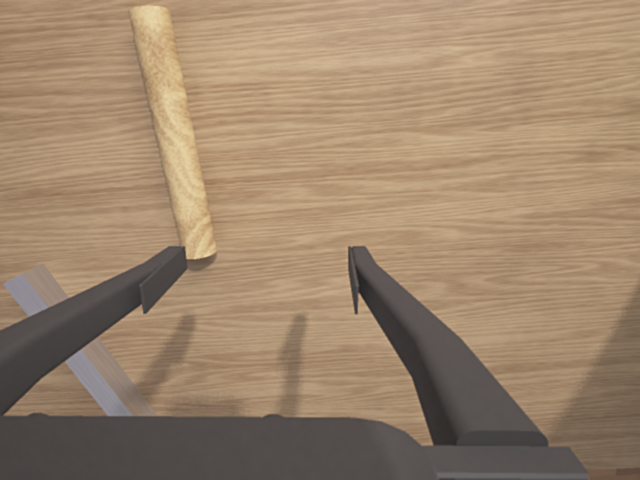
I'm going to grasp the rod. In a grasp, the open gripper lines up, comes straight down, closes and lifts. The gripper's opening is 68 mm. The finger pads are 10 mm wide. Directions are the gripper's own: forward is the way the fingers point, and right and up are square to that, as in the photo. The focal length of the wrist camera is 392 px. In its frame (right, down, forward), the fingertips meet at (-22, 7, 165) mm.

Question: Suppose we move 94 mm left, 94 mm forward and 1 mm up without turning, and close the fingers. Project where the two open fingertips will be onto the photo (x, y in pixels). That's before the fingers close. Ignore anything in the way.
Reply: (91, 208) and (195, 208)

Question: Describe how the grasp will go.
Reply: A finger hits the rod on the way in.
